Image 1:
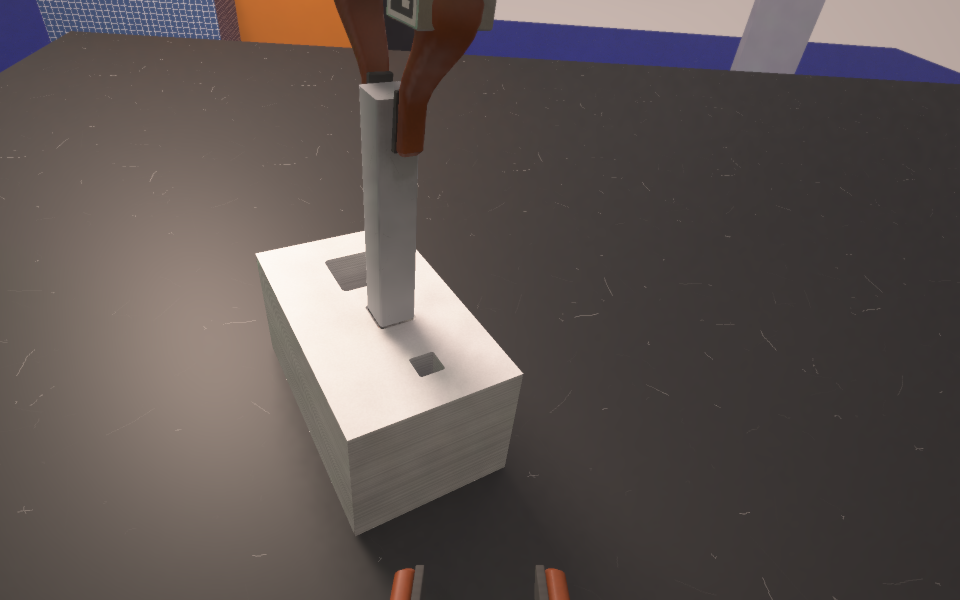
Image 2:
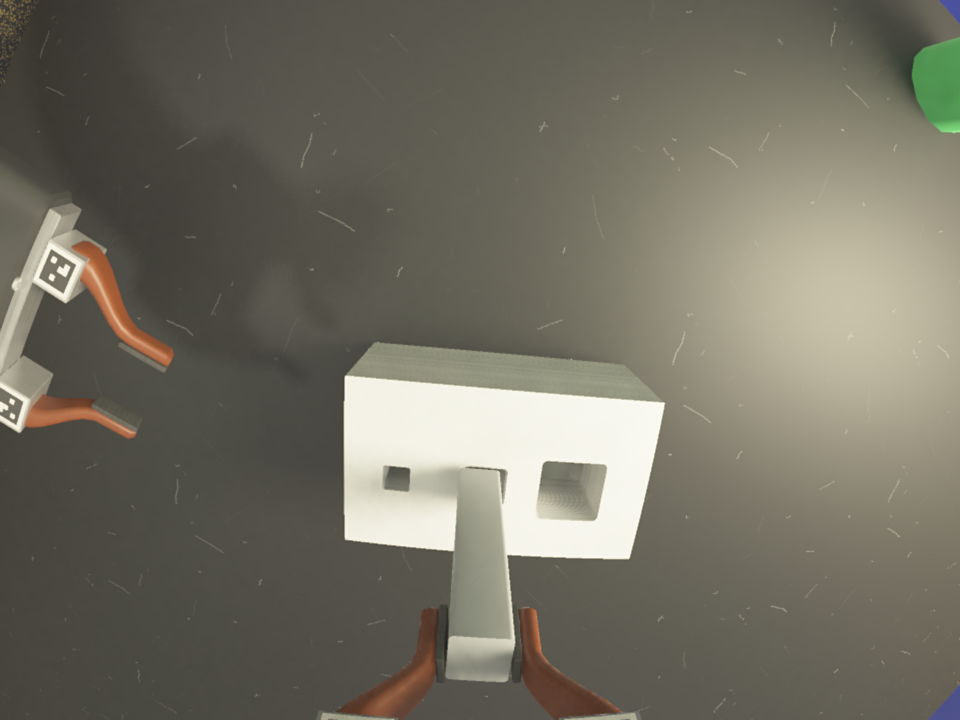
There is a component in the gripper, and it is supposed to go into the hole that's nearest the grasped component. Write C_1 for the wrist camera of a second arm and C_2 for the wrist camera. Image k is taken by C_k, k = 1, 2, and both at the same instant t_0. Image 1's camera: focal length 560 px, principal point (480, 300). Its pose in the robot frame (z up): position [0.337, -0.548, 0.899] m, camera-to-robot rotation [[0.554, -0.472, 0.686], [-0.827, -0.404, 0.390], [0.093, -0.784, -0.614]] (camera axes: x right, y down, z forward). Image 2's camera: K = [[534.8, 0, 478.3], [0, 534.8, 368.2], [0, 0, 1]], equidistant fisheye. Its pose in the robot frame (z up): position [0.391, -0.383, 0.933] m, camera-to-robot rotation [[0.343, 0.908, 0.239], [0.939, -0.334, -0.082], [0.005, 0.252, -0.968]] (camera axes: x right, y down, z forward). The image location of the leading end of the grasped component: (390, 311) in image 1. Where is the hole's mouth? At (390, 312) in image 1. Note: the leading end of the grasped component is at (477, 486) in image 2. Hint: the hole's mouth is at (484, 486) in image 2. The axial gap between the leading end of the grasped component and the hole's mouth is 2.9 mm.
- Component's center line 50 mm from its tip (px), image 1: (390, 215)
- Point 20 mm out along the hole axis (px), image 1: (390, 277)
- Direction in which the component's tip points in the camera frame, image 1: [-0.09, 0.78, 0.61]
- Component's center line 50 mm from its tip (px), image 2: (478, 554)
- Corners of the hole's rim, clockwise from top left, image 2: (466, 467), (506, 470), (501, 505), (462, 502)
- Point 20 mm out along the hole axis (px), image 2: (484, 509)
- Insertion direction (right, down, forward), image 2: [0.00, -0.25, 0.97]
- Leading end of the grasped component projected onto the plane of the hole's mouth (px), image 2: (477, 483)
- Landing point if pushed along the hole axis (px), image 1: (390, 316)

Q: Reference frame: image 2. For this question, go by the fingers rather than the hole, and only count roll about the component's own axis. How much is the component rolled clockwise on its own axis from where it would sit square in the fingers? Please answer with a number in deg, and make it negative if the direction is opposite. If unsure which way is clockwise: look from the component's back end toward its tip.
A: +5.2

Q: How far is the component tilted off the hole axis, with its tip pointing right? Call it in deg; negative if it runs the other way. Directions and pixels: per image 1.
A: 0.0
